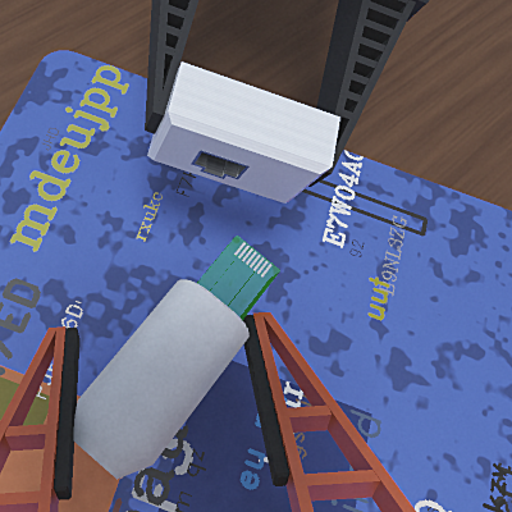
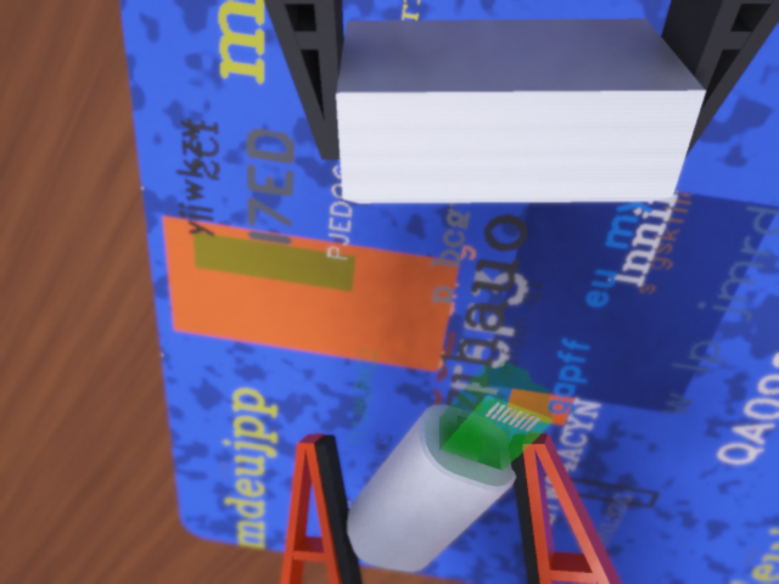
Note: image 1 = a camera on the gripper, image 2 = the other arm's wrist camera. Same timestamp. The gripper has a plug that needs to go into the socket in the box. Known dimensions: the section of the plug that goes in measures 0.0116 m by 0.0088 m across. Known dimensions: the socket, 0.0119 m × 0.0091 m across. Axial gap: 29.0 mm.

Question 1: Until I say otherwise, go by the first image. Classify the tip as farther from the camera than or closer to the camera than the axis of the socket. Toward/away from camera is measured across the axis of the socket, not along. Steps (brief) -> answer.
The first image: tip at (254, 256), socket at (219, 165)
The second image: tip at (519, 391), socket at (472, 159)
Let g be the gap along the axis, d the offset away from the first image's camera, and s the offset to the right in the first image
s ≈ 12.3 mm
In the first image it looks 17.2 mm out along the axis: 0.88 g + 0.48 d - 0.02 s = 17.2
In the second image it looks 34.1 mm out along the axis: 0.87 g - 0.49 d + 0.07 s = 34.1
Solving: g = 28.9 mm, d = -16.6 mm
So: closer
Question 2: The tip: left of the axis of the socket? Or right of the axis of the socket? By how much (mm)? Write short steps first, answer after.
Tip at (254, 256), socket at (219, 165)
Gap along the axis ≈ 29.0 mm
Pushed straight in, it lands at (277, 140)
Its miss has a component of 50.9 px right
Scale that way ≈ 4.14 px/mm
Offset = 50.9 / 4.14 = 12.3 mm
So: right, 12.3 mm
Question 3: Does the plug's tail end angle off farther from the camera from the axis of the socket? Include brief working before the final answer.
If it were straight, the plug would be seen about 70° from end-on
It's seen about 65° from end-on
Its tail end leans 70 - 65 = 5° closer to the camera, so its tip points farther from the camera
So: no
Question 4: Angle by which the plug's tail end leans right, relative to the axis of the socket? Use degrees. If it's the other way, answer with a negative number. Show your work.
Tip at (254, 256)
50 mm back along its center line: (101, 448)
If it were straight, that would be at (204, 503)
The difference has a component of 111.9 px left
At about 5.41 px/mm, that's 111.9 / 5.41 = 20.7 mm
Its tail end leans asin(20.7 / 50) = 24° that way, so its tip points right
So: -24
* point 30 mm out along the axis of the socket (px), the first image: (194, 272)
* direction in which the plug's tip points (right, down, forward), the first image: [0.63, -0.71, 0.30]
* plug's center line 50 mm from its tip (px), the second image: (383, 539)
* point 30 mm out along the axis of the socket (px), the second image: (459, 311)
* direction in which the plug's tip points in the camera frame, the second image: [0.42, -0.67, -0.61]
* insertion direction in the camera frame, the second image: [-0.01, -0.76, -0.66]
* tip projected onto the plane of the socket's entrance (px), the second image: (546, 237)
